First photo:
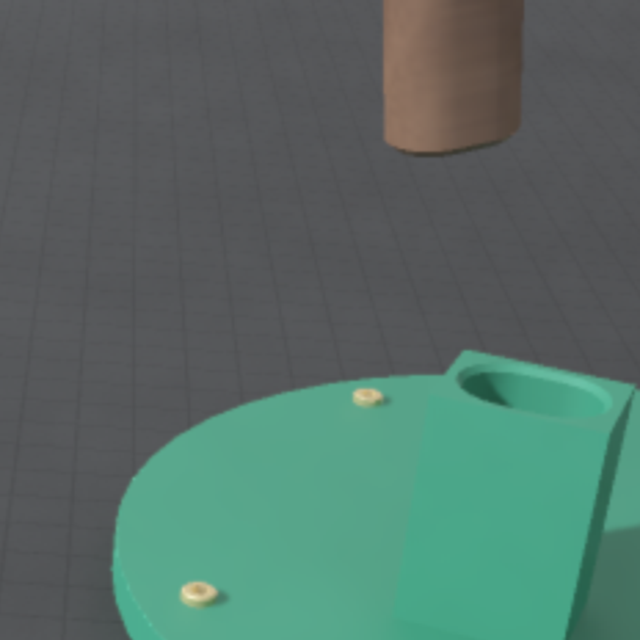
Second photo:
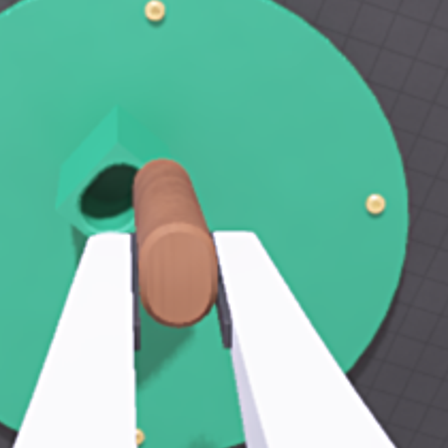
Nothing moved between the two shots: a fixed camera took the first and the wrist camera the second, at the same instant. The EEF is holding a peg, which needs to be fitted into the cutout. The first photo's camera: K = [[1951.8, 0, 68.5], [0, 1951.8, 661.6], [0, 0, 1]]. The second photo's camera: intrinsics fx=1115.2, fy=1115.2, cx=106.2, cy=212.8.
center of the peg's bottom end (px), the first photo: [452, 139]
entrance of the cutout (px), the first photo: [533, 389]
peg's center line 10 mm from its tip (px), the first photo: [452, 46]
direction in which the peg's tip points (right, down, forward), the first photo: [0.10, 0.83, 0.55]
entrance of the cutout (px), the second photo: [114, 200]
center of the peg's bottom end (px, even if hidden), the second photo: [162, 197]
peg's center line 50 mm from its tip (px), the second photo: [176, 267]
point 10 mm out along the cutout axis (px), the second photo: [114, 217]
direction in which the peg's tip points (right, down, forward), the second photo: [0.01, -0.21, 0.98]
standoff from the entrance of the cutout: 26.0 mm
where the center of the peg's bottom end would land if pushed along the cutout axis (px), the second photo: [157, 152]
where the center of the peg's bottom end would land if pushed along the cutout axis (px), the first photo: [415, 365]

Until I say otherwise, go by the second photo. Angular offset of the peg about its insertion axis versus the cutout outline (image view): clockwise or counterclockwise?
counterclockwise

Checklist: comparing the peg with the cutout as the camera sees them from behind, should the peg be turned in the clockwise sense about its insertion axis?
Yes

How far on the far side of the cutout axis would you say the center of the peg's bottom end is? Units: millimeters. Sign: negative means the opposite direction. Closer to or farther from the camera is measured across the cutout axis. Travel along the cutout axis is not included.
-10.0

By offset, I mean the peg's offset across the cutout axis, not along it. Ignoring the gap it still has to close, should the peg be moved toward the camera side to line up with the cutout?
No

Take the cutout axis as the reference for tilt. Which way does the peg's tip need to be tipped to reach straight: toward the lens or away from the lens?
Toward the lens, by 10°.

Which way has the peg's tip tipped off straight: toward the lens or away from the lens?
Away from the lens, by 10°.
